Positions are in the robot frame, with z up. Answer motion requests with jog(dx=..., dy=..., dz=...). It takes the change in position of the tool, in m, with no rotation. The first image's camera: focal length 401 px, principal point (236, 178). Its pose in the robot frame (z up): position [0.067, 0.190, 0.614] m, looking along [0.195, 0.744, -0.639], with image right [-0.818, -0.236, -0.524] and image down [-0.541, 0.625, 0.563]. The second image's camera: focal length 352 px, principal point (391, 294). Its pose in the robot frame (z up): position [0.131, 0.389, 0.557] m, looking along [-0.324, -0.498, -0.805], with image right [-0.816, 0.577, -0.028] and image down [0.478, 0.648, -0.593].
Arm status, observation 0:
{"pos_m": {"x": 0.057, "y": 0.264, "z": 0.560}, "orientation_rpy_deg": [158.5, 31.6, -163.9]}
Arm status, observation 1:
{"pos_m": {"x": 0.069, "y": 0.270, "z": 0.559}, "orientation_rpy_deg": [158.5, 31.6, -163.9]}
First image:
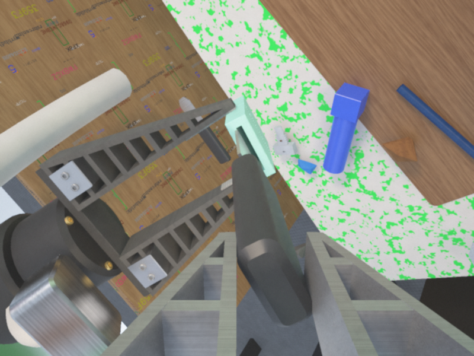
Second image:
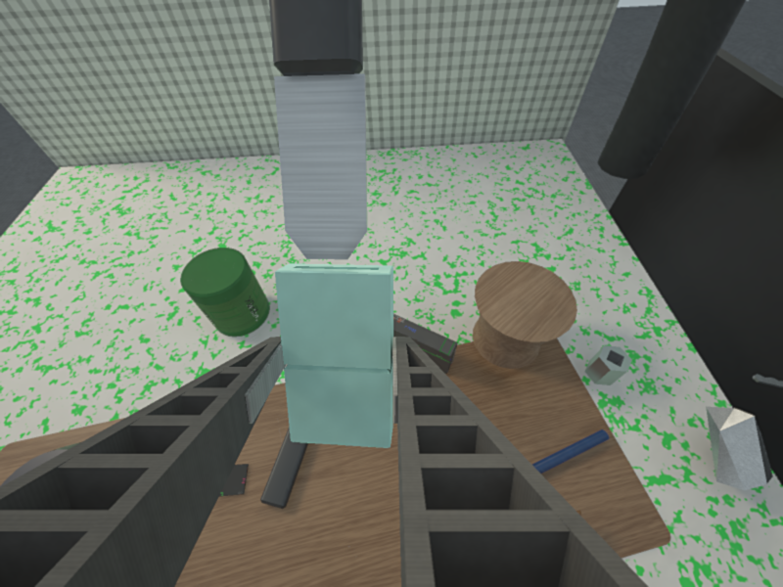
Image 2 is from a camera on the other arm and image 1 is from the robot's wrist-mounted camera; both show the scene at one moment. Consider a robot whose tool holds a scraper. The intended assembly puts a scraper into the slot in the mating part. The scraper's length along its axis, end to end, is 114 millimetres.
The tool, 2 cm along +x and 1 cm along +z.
jog(dx=0.020, dy=0.000, dz=0.010)
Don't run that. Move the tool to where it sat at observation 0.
jog(dx=-0.012, dy=-0.006, dz=0.001)
